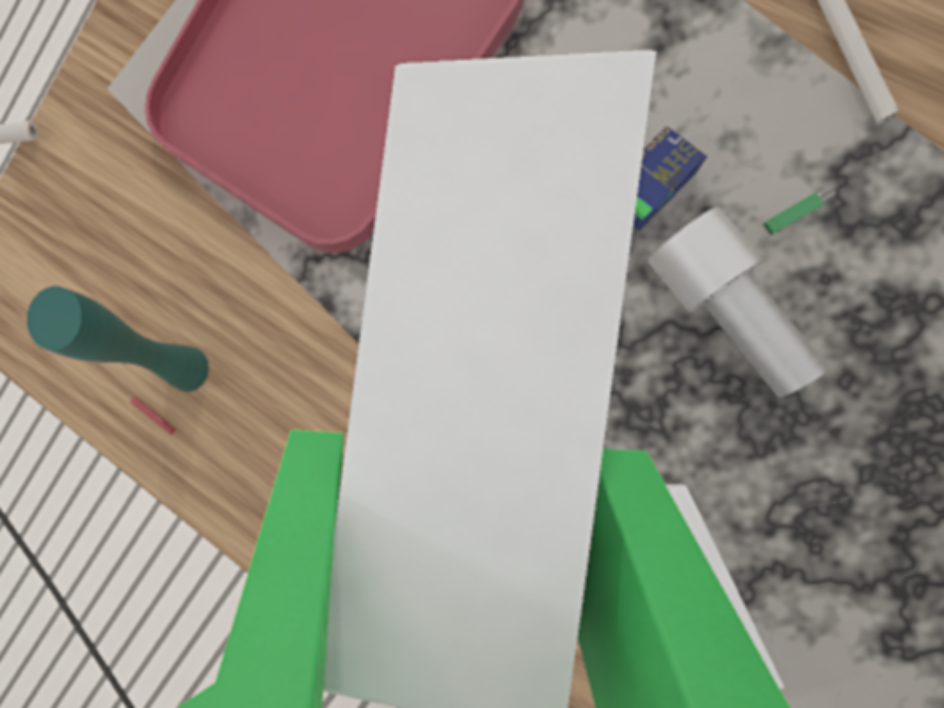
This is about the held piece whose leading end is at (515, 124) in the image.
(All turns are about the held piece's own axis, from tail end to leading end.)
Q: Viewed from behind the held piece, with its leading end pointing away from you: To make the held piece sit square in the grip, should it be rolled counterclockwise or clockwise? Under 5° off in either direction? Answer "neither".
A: clockwise
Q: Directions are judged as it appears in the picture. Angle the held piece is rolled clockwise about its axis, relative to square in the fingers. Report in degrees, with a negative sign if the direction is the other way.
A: -11
